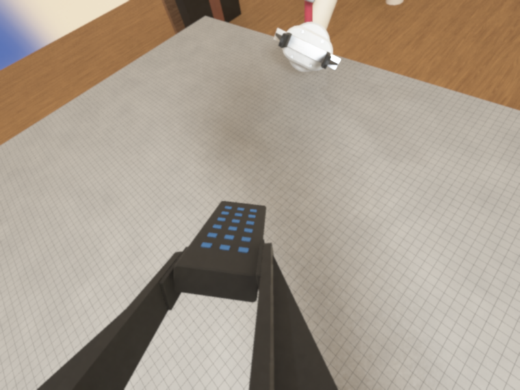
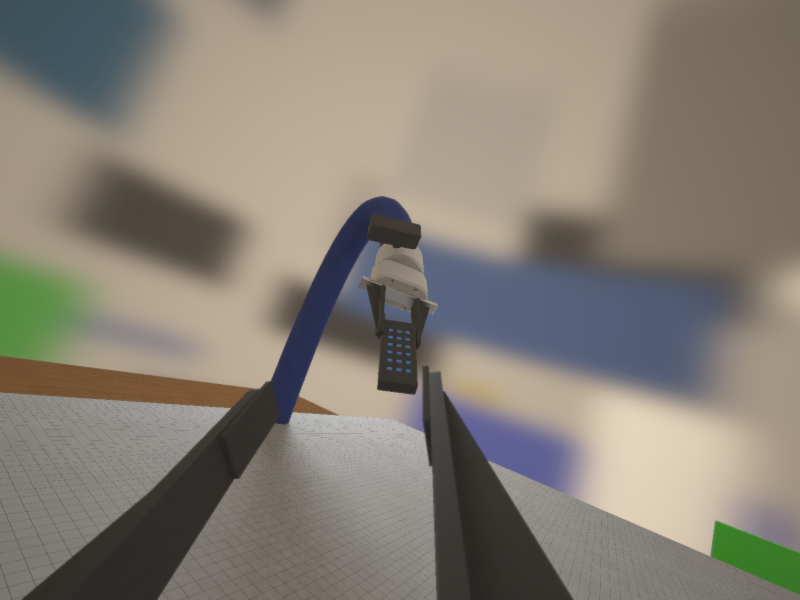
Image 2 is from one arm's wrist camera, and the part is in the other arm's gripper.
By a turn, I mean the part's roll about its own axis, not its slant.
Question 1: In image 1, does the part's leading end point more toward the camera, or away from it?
away

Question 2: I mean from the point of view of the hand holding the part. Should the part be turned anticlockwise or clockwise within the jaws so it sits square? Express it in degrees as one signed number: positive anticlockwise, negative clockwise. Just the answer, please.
14

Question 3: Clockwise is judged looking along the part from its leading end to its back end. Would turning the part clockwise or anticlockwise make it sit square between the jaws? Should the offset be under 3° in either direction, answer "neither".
clockwise

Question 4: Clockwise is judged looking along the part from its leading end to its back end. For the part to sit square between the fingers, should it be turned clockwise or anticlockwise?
clockwise
